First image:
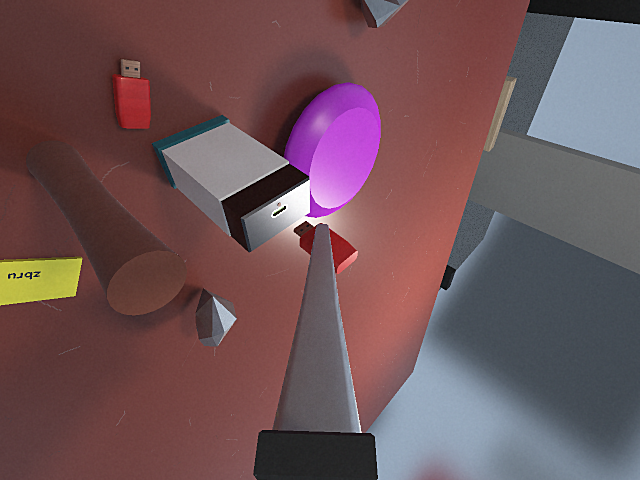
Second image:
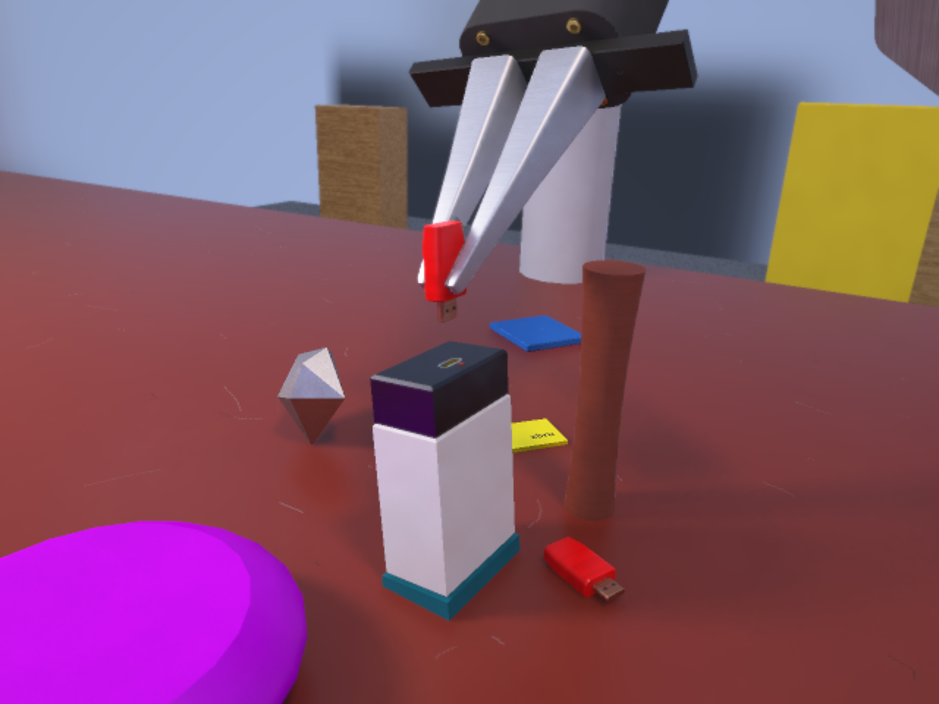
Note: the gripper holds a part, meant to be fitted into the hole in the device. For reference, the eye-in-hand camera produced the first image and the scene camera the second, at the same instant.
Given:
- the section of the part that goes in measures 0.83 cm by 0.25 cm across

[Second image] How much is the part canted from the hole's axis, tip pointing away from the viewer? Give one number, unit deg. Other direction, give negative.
0
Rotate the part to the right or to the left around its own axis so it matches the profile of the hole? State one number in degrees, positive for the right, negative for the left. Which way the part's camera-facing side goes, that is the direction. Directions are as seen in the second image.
0
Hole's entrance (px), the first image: (279, 210)
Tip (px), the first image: (299, 226)
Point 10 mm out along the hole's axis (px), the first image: (293, 221)
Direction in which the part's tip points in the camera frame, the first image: [-0.71, -0.54, 0.46]
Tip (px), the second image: (447, 319)
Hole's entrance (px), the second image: (450, 362)
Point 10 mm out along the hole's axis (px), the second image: (448, 331)
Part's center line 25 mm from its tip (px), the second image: (443, 237)
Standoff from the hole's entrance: 13.9 mm
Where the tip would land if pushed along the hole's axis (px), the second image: (450, 362)
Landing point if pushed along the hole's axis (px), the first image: (279, 210)
